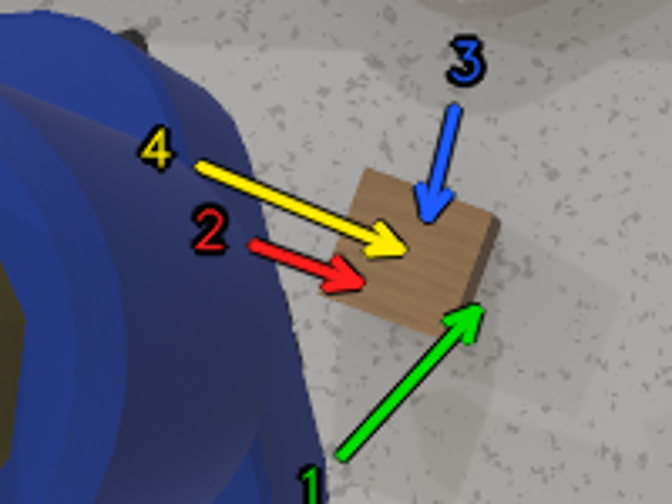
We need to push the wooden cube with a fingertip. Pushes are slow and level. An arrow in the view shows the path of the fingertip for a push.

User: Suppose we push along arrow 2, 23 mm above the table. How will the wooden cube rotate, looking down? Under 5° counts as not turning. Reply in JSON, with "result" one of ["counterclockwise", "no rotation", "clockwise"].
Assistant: {"result": "counterclockwise"}
